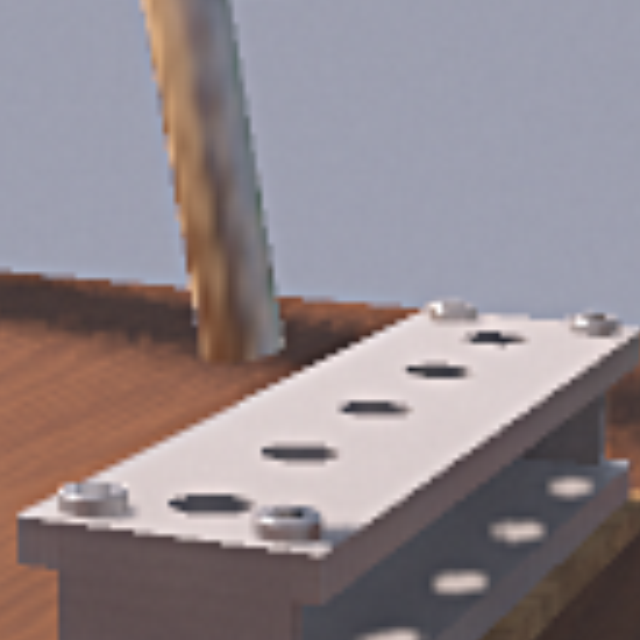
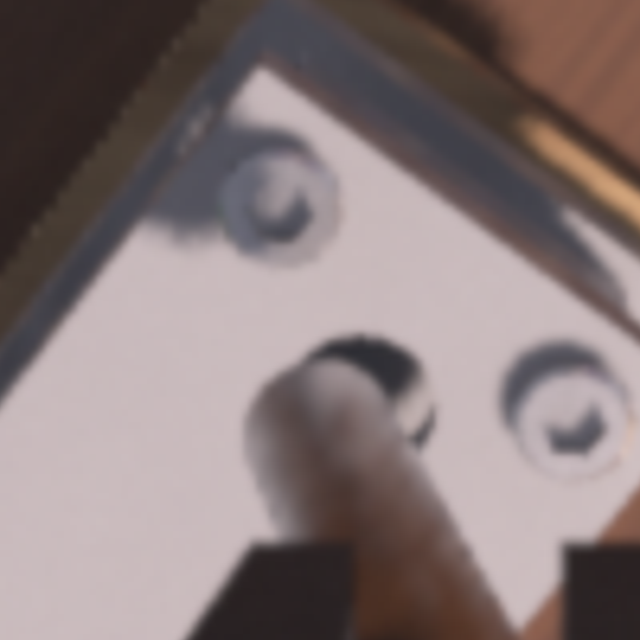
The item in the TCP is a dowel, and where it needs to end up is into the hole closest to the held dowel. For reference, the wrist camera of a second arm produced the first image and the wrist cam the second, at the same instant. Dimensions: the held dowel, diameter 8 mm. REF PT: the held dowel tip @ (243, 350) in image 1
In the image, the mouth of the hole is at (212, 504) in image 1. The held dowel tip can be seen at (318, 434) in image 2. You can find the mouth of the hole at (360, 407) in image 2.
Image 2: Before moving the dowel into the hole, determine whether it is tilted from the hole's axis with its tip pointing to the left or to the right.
left

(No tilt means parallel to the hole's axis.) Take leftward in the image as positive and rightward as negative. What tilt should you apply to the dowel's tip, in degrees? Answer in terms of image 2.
-11°

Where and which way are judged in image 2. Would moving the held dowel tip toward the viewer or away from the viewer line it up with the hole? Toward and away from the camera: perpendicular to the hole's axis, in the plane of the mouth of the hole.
away

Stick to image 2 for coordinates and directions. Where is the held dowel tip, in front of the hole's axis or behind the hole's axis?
in front

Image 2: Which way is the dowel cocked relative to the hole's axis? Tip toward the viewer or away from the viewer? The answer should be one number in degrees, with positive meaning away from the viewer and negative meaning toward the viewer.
2

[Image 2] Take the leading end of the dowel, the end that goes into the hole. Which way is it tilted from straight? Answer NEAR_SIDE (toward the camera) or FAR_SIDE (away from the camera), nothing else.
FAR_SIDE
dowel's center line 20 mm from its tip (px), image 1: (209, 143)
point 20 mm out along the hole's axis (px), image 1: (216, 303)
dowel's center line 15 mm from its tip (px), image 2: (365, 529)
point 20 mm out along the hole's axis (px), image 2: (350, 530)
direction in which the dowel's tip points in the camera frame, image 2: [-0.19, -0.28, 0.94]
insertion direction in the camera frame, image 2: [0.00, -0.29, 0.96]
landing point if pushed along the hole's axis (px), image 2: (328, 341)
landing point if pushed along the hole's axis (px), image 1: (239, 513)

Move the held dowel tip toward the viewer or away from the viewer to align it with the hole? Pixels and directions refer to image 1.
away

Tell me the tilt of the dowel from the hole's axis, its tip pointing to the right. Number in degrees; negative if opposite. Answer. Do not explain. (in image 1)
10

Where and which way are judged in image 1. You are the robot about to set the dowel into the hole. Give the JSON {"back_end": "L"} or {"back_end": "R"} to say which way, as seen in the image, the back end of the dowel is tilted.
{"back_end": "L"}
